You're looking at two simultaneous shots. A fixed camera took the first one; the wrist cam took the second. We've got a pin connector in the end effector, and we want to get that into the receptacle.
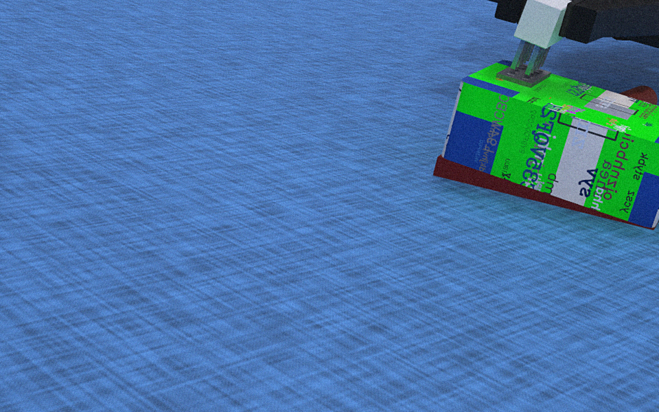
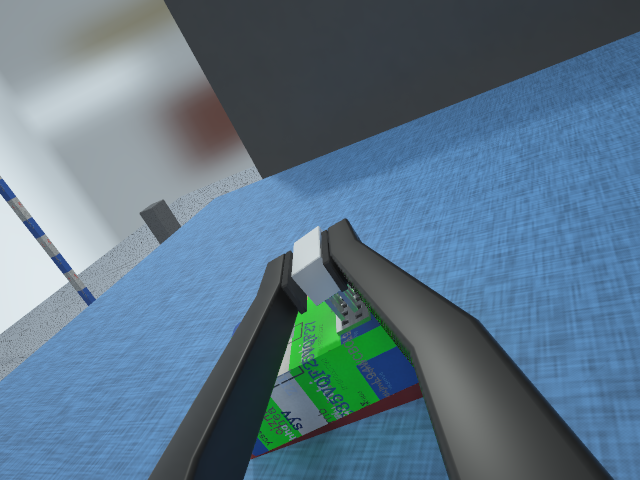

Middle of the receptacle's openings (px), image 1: (524, 72)
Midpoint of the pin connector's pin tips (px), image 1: (526, 67)
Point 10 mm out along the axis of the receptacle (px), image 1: (533, 43)
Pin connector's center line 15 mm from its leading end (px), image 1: (543, 24)
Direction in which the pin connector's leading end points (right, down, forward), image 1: [-0.30, 0.88, 0.37]
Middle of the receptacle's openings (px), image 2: (350, 303)
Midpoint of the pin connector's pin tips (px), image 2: (347, 299)
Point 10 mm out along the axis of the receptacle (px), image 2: (335, 280)
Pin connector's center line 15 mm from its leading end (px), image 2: (321, 267)
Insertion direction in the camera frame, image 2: [0.53, 0.78, 0.33]
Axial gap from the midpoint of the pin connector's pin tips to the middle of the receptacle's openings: 1.9 mm
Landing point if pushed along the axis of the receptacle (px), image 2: (350, 303)
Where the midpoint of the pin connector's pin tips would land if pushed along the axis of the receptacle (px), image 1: (525, 72)

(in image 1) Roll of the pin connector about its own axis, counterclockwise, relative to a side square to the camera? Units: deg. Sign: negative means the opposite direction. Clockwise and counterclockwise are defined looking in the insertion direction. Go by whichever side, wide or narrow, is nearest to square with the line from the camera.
-9

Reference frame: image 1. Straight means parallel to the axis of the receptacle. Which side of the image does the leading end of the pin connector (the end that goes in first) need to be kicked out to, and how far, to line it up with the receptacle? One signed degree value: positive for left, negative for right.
-5°

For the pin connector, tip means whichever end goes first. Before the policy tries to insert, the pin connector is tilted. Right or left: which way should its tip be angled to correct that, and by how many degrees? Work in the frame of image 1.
Right, 5 degrees

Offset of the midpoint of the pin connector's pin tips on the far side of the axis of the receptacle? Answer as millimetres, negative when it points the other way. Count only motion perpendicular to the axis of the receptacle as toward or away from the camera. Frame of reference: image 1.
0.0

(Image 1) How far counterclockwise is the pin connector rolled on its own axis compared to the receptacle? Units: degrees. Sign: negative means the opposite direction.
2
